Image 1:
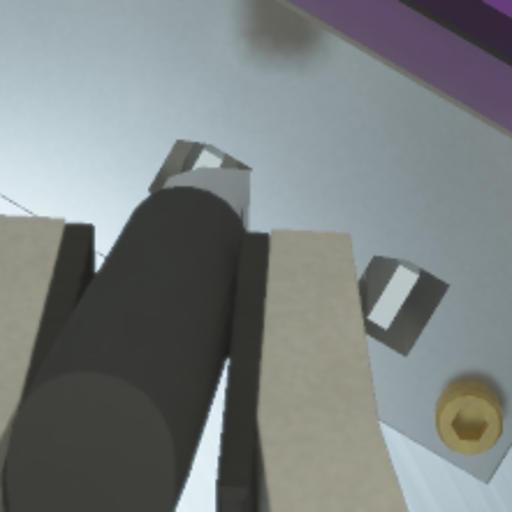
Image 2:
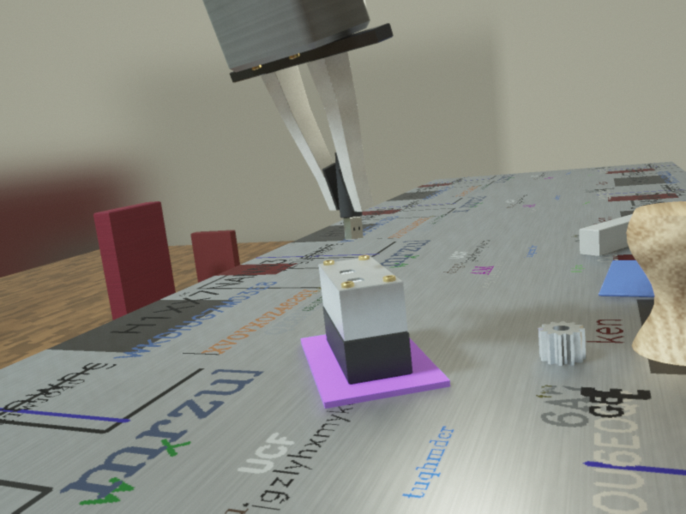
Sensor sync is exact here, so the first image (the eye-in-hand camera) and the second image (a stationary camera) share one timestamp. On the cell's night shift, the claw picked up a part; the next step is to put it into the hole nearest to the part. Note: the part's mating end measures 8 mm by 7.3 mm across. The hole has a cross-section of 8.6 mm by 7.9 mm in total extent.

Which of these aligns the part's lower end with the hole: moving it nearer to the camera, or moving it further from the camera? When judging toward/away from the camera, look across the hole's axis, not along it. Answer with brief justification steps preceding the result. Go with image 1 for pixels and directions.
Image 1: tip at [208, 211], hole at [196, 184]
Image 2: tip at [353, 239], hole at [347, 271]
Let g be the gap along the axis, d the offset away from image 1's camera, and s the offset to the right in image 1
s ≈ 1.6 mm
In image 1 it looks 1.9 mm out along the axis: 0.38 g + 0.92 d - 0.01 s = 1.9
In image 2 it looks 16.9 mm out along the axis: 0.98 g - 0.09 d - 0.19 s = 16.9
Solving: g = 17.1 mm, d = -5.0 mm
So: further

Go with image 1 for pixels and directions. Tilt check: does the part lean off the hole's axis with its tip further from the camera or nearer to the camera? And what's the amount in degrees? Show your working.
If it were straight, the part would be seen about 23° from end-on
It's seen about 20° from end-on
Its rear end leans 23 - 20 = 3° nearer to the camera, so its tip points further from the camera
So: 3° further

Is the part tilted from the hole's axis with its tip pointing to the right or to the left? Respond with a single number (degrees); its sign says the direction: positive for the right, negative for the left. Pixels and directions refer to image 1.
+5

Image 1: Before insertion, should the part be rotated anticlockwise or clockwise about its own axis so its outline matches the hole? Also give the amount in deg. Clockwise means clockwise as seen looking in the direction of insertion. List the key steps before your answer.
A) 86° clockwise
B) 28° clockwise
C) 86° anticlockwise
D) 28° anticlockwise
Across its tip, its midline runs from [168, 208] to [249, 215]
Matched to the hole, that would run from [173, 189] to [244, 234]
So it's rolled about 28° anticlockwise
So: B
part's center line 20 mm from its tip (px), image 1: [169, 298]
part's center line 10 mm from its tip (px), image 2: [351, 220]
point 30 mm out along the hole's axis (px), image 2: [341, 217]
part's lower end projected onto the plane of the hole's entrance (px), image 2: [356, 270]
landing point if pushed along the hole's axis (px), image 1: [223, 141]

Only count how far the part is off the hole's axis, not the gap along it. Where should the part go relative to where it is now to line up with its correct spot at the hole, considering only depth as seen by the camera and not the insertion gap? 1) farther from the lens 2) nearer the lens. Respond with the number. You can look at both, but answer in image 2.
2

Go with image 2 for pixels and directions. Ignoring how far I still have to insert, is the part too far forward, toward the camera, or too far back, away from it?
It's too far back.
